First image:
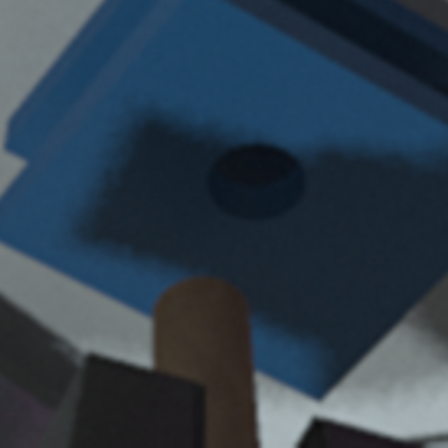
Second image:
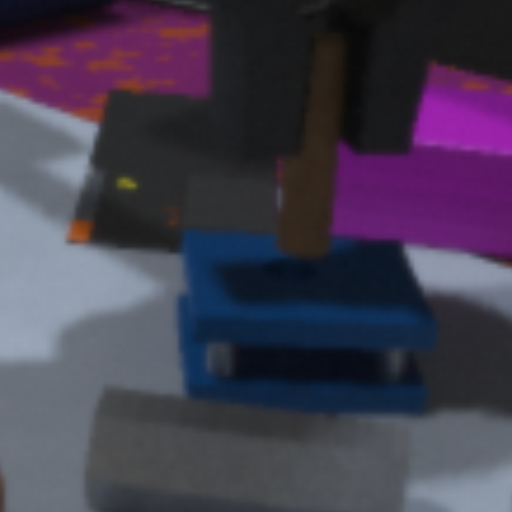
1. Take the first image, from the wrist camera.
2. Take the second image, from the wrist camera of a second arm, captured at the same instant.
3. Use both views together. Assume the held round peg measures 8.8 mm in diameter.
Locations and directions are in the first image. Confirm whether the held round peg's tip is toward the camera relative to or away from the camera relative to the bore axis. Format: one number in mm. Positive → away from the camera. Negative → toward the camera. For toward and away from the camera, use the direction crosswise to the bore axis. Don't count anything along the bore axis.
+8
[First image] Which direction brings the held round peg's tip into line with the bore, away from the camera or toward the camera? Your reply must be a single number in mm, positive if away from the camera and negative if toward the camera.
-8
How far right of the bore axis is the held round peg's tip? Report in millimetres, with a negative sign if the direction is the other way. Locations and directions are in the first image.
-5
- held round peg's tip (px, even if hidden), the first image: [200, 312]
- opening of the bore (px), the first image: [256, 182]
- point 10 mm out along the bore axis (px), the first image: [261, 264]
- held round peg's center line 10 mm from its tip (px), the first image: [204, 400]
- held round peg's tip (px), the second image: [302, 250]
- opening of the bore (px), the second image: [289, 269]
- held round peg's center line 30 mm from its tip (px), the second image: [317, 66]
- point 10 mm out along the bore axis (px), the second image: [295, 214]
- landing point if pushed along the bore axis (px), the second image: [297, 293]
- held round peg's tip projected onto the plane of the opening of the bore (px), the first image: [200, 248]
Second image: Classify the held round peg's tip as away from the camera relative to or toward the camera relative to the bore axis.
toward
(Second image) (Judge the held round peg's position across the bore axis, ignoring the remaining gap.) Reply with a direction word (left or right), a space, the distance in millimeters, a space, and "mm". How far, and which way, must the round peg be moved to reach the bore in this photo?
left 2 mm
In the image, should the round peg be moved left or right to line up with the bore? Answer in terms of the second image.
Left
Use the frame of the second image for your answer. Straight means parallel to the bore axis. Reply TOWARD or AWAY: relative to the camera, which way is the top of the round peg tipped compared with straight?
AWAY
